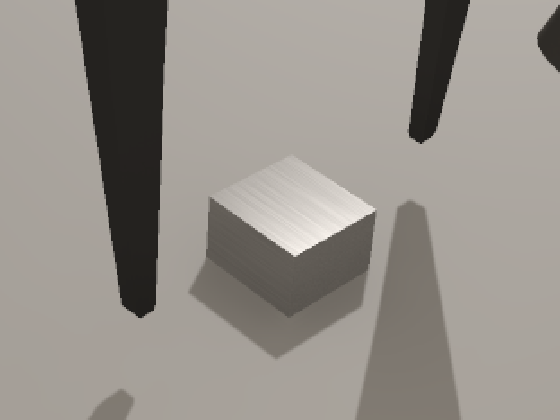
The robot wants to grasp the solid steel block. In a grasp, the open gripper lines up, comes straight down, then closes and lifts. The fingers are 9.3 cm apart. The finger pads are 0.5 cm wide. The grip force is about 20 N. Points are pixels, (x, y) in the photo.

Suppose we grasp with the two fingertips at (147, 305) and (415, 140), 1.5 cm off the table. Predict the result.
It's held firmly, and lifts cleanly.
